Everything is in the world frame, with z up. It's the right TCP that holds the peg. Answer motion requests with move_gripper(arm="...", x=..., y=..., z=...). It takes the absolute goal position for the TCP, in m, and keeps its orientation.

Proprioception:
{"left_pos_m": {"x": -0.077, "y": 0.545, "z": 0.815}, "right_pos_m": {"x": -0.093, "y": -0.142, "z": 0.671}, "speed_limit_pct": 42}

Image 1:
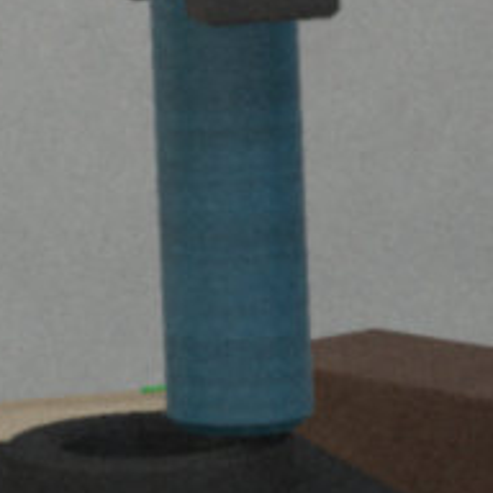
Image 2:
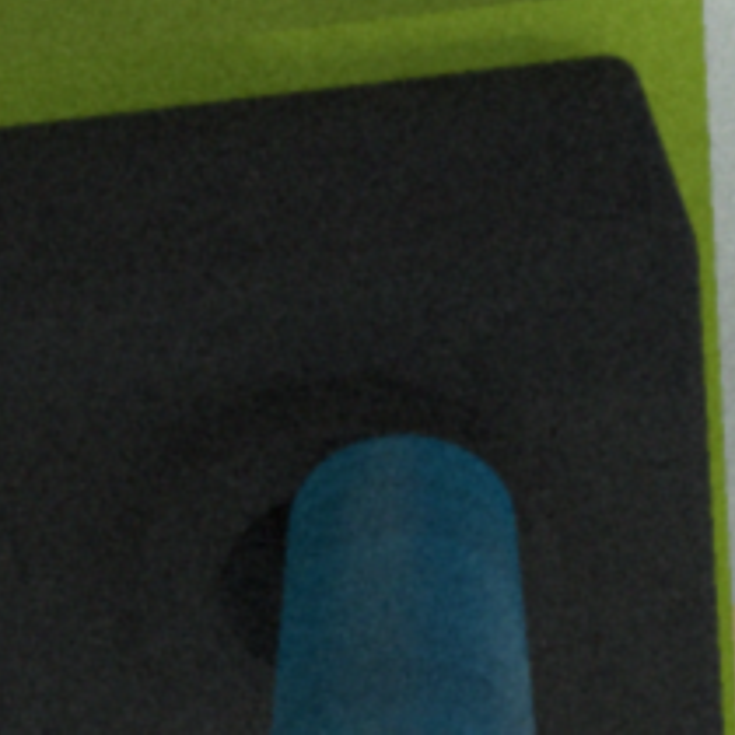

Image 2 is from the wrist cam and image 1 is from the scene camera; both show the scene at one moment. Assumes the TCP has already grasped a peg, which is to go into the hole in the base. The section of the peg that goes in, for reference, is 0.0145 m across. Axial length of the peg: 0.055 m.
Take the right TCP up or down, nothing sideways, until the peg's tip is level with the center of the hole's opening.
move_gripper(arm="right", x=-0.093, y=-0.142, z=0.670)
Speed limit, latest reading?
42%
